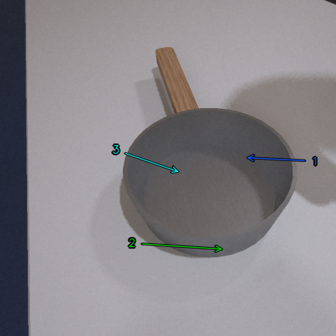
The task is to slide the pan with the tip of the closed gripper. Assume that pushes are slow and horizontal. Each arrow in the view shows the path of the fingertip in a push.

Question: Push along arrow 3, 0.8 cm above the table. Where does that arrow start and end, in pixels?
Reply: From (125, 153) to (177, 171)

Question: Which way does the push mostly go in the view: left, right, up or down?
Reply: right

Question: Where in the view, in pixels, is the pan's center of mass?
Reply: (206, 176)

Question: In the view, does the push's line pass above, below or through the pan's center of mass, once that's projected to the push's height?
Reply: Through it

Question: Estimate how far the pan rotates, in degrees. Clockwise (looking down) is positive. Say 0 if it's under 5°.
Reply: 0
